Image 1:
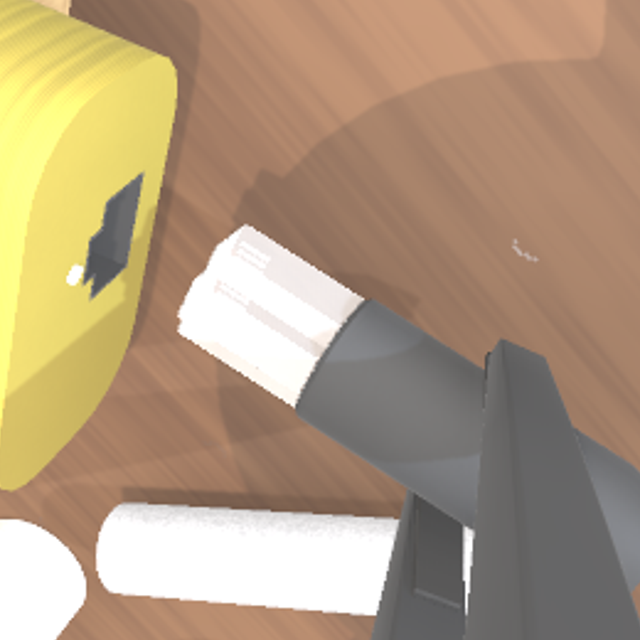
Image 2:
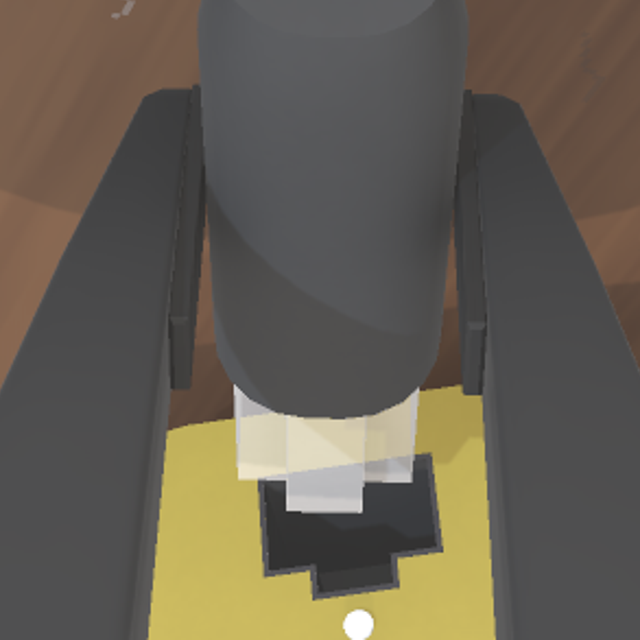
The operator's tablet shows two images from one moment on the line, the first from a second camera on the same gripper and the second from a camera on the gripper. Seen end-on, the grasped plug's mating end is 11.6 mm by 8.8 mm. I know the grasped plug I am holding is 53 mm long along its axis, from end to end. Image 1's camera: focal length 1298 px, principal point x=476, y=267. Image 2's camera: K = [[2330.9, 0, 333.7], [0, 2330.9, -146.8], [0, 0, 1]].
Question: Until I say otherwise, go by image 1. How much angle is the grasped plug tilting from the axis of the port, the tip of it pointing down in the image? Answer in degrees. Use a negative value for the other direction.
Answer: -9

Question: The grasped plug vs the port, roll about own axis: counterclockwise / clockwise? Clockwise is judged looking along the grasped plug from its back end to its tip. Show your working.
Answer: Across its tip, its midline runs from x=191, y=318 to x=231, y=233
Matched to the port, that would run from x=193, y=316 to x=228, y=236
So it's rolled about 6° clockwise
Answer: Clockwise

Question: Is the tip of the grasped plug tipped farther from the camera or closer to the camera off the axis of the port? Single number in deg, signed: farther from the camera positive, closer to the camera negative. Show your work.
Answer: If it were straight, the grasped plug would be seen about 75° from end-on
It's seen about 77° from end-on
Its back end leans 77 - 75 = 2° farther from the camera, so its tip points closer to the camera
Answer: -2

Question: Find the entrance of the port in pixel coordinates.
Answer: x=116, y=236

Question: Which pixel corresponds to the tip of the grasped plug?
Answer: x=210, y=276

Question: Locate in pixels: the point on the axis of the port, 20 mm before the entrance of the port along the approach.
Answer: x=288, y=311

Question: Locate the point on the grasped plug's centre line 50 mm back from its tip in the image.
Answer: x=618, y=539

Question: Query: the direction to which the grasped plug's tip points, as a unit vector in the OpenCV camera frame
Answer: [-0.84, -0.54, 0.06]

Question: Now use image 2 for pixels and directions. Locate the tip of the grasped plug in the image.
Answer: x=325, y=437

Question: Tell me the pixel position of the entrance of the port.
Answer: x=348, y=514

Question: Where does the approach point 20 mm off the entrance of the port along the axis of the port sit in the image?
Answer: x=306, y=367

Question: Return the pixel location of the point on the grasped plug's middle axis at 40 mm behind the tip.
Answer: x=331, y=101

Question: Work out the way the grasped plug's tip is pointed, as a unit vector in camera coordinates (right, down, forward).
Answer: [-0.01, 0.65, 0.76]

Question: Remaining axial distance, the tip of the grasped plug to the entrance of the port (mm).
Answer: 11.0 mm

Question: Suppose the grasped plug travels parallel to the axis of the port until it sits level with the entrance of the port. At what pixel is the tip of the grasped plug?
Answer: x=348, y=514

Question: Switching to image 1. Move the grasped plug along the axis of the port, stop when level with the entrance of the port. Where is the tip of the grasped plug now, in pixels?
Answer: x=116, y=235

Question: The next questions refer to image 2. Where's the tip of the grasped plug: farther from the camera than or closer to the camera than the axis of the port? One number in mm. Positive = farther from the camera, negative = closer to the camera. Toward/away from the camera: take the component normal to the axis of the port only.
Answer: 0.0
